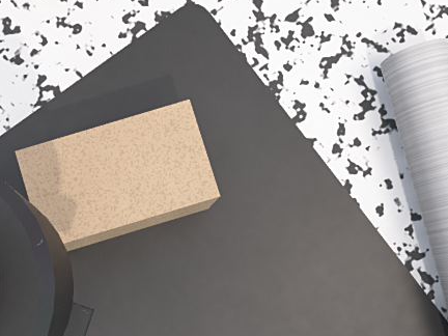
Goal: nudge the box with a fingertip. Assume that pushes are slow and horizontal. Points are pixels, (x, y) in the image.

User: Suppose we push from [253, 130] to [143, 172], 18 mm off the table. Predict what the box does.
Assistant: It slides along with almost no turn.

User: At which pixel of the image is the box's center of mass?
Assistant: [118, 182]

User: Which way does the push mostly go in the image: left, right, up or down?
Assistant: left
